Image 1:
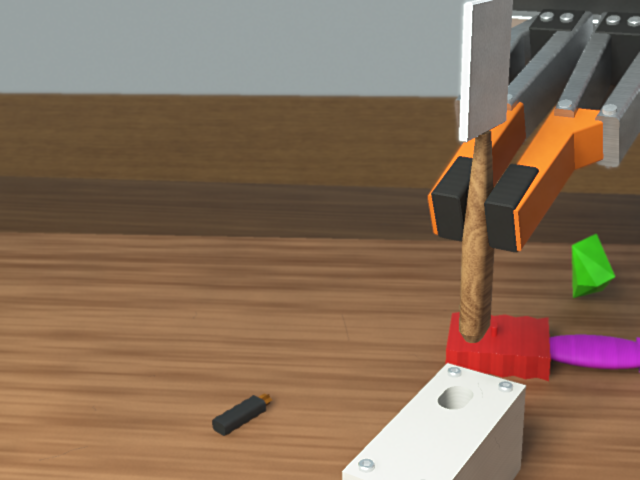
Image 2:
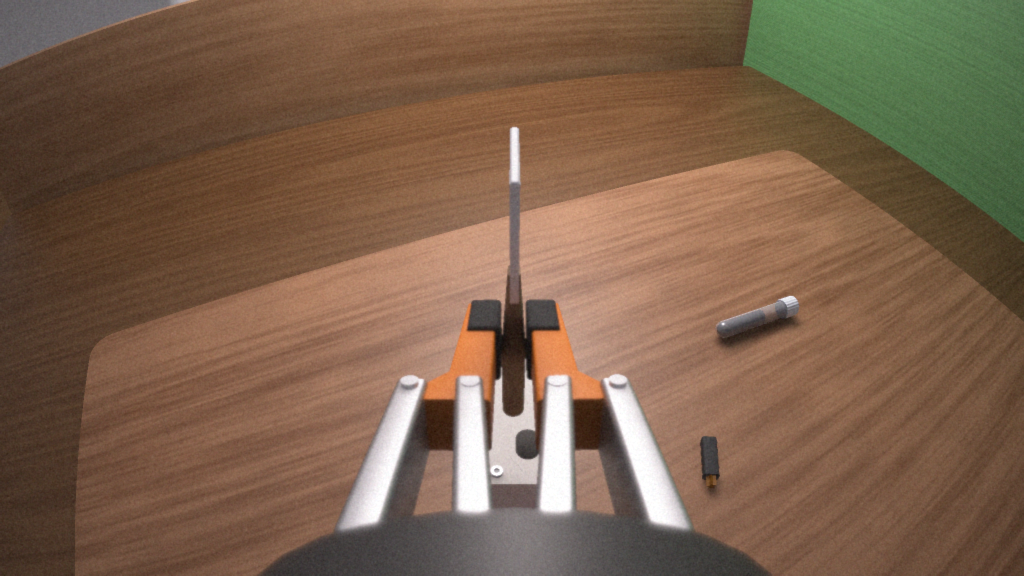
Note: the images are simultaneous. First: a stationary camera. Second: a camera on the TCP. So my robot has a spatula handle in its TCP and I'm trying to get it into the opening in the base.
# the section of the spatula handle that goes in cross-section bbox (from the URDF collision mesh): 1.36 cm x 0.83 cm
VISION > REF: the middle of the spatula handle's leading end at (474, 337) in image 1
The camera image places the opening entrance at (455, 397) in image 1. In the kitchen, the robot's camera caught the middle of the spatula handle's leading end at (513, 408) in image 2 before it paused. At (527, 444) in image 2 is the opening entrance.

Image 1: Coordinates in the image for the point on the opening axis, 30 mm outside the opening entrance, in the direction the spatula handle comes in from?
(457, 322)
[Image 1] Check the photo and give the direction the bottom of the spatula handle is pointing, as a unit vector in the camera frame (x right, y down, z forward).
[0.02, 0.93, 0.36]
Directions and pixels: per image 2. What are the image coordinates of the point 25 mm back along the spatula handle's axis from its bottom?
(513, 368)
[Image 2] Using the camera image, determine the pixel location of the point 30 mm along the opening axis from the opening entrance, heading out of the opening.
(529, 401)
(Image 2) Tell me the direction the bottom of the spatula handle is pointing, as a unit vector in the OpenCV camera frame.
[0.00, 0.74, 0.68]
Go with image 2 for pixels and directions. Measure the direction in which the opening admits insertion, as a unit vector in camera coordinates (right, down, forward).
[0.00, 0.76, 0.65]
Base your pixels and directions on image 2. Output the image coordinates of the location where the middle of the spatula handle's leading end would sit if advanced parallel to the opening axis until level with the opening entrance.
(513, 444)
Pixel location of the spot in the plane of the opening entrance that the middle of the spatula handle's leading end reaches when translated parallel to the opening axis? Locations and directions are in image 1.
(471, 402)
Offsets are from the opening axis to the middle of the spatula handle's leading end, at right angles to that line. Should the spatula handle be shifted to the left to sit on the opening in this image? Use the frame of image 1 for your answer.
Yes
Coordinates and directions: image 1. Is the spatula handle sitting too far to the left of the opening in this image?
No
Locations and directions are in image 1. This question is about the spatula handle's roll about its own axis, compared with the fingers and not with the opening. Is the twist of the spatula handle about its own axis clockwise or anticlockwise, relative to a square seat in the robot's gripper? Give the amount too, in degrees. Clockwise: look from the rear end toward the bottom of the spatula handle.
0°
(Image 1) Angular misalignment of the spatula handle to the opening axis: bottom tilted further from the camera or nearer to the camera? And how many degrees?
2° nearer
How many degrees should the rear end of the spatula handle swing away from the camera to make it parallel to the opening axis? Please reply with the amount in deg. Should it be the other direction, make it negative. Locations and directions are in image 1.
-2
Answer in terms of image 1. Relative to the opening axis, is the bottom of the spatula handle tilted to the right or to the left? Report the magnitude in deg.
1° left
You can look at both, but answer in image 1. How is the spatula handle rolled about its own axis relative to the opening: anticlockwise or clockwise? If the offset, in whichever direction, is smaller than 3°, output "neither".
neither
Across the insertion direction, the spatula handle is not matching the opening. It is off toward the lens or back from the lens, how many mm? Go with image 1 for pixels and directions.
Toward the lens, 2.4 mm.
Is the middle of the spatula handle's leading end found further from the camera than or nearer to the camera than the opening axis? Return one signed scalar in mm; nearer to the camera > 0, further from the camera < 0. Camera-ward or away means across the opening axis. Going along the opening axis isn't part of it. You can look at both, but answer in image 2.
0.2
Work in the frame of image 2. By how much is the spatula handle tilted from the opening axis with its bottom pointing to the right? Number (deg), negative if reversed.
0
